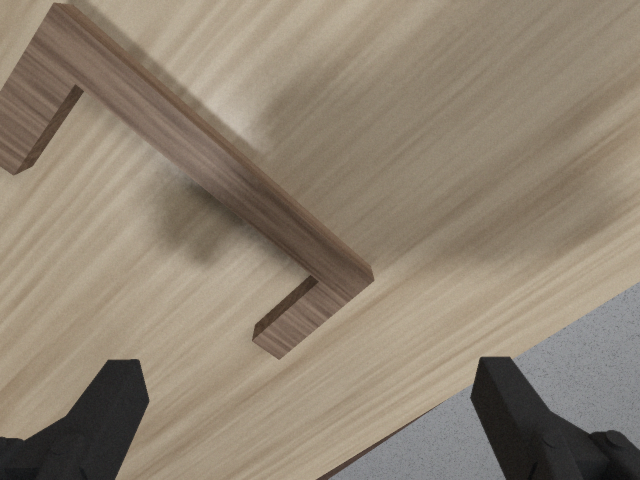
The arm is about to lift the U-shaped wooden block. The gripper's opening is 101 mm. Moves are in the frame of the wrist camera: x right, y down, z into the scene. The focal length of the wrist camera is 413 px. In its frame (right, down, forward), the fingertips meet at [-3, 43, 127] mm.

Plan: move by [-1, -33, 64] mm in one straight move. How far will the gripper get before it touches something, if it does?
About 57 mm
